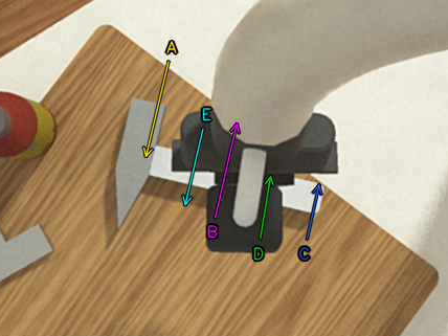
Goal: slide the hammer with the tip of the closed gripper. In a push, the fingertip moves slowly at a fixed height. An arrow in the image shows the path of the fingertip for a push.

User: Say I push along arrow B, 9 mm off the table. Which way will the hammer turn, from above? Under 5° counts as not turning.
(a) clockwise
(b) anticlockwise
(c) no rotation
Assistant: b
